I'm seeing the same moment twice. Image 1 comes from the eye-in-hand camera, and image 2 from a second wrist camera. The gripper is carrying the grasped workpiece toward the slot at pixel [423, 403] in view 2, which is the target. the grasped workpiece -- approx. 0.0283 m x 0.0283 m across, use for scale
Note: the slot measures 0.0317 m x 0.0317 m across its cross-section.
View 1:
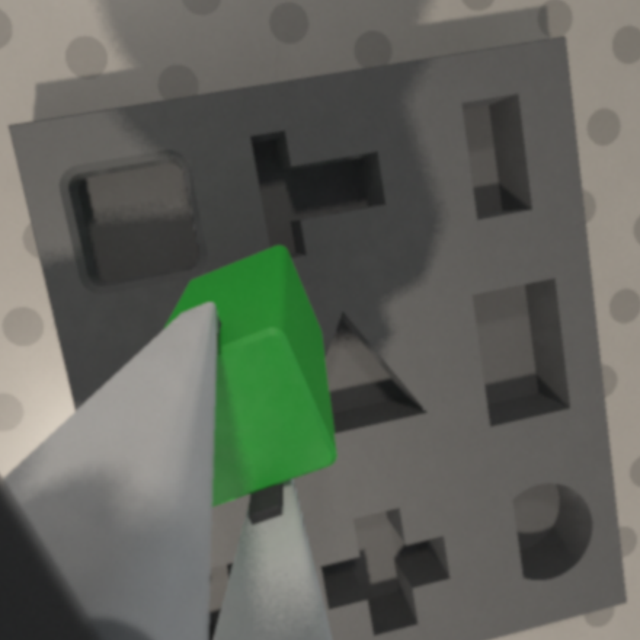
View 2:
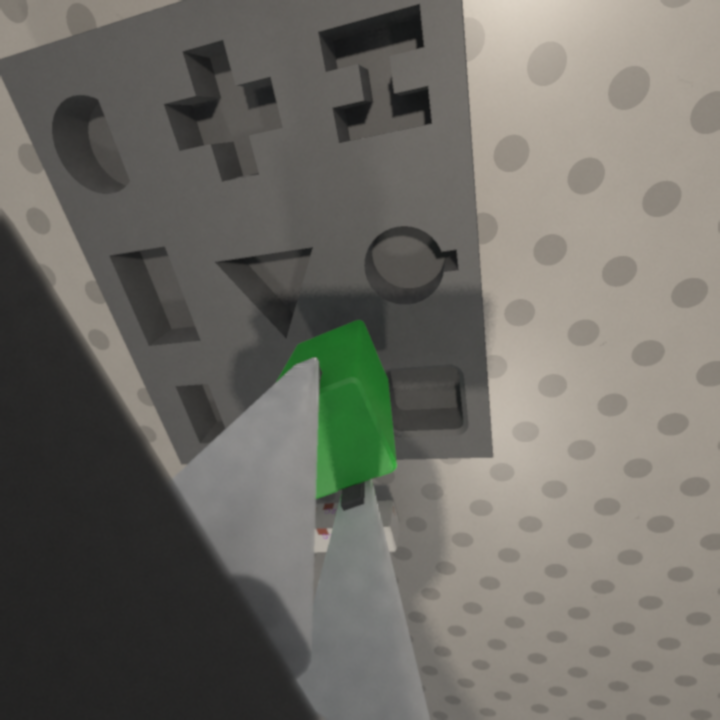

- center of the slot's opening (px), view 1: (135, 222)
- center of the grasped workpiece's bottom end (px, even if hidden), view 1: (255, 309)
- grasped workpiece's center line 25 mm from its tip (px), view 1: (249, 343)
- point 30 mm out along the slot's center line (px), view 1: (125, 222)
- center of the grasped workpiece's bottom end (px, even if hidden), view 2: (342, 364)
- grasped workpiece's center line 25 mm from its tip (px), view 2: (338, 387)
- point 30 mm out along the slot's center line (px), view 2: (418, 448)
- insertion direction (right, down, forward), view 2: [0.18, -0.47, 0.86]
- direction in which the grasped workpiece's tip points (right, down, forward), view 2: [0.02, -0.31, 0.95]
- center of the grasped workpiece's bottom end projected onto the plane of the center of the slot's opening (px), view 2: (349, 349)
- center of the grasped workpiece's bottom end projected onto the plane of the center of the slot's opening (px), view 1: (250, 303)
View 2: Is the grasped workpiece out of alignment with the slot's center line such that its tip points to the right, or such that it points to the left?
left
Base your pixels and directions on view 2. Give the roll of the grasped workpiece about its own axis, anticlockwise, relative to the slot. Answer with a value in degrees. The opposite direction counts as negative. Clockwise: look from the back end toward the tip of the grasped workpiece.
12.9
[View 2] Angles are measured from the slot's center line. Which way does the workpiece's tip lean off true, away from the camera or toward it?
Away
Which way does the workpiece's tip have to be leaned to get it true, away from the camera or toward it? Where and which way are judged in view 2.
Toward
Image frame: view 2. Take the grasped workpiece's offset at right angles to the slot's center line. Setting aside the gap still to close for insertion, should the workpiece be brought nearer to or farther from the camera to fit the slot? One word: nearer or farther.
farther
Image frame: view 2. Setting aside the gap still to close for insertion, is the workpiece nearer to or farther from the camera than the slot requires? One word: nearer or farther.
nearer
